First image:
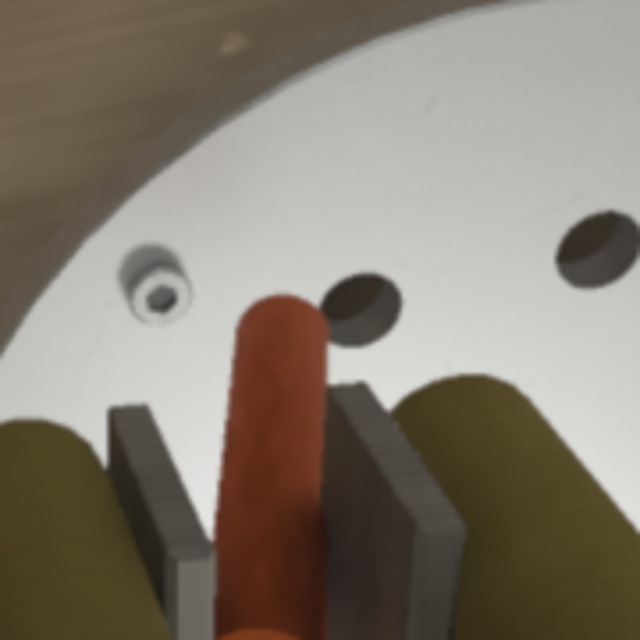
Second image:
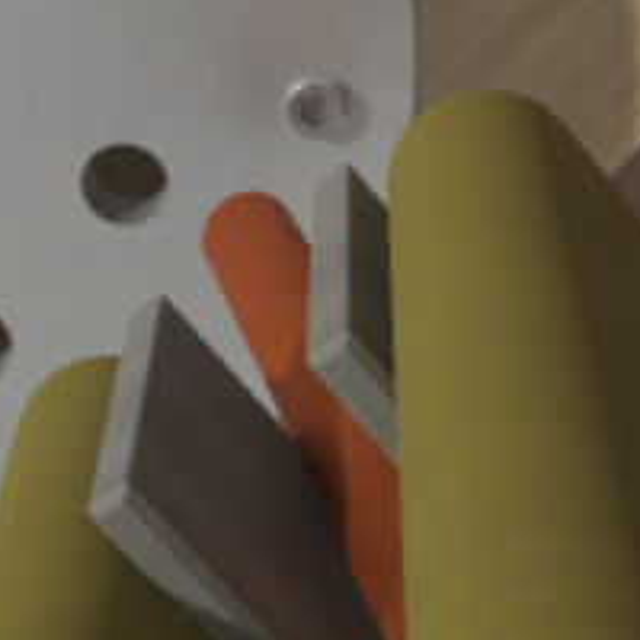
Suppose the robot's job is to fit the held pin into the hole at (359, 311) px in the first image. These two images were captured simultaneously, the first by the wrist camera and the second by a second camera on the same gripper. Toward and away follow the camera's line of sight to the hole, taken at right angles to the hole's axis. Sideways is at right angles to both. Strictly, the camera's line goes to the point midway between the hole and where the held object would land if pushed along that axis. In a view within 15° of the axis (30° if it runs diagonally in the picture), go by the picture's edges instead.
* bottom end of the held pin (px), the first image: [281, 336]
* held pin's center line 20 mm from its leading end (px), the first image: [274, 460]
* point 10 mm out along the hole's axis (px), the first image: [399, 375]
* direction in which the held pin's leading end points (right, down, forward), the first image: [0.23, -0.45, 0.86]
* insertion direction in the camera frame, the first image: [-0.07, -0.54, 0.84]
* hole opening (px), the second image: [124, 184]
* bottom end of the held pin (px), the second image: [248, 236]
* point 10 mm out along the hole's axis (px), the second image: [101, 245]
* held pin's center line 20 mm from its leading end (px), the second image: [317, 361]
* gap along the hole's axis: 11.5 mm
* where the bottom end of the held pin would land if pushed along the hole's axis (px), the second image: [262, 167]
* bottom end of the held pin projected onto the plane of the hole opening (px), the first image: [242, 263]

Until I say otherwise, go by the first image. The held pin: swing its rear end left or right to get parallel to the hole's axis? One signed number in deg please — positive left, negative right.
-11

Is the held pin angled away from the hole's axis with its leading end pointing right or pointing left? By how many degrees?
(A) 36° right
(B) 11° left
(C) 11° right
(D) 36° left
C

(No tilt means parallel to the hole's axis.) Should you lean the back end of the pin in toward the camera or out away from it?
away

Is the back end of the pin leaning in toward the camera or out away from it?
toward

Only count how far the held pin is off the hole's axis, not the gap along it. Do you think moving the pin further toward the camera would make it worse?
Yes

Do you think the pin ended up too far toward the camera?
Yes

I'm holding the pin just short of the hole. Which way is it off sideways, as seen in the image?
Left.

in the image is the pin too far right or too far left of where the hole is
too far left

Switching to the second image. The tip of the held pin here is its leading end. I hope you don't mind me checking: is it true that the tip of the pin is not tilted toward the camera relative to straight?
Yes

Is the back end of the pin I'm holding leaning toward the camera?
Yes.

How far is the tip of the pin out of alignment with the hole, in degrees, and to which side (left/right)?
15 degrees, left

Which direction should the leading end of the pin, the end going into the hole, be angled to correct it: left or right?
right
